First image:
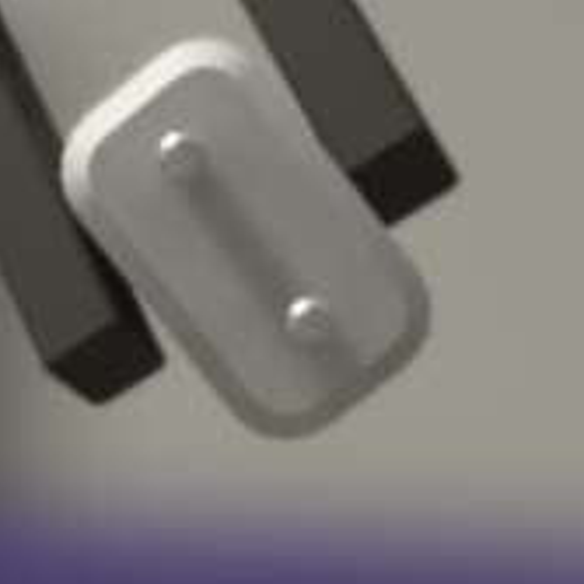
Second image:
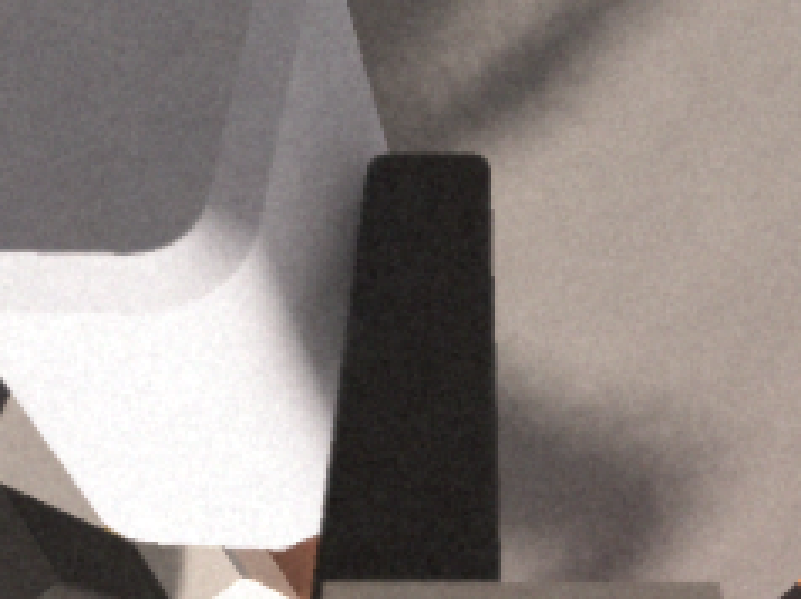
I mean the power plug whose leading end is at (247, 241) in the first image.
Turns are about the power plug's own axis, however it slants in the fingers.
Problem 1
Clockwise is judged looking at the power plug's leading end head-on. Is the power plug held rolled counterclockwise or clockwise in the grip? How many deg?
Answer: Counterclockwise, 6°
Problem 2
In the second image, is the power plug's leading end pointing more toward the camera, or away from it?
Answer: Away
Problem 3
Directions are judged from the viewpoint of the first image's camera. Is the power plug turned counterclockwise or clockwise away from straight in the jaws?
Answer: Counterclockwise
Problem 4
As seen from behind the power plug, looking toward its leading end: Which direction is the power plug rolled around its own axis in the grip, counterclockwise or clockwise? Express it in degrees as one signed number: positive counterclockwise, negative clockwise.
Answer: -6
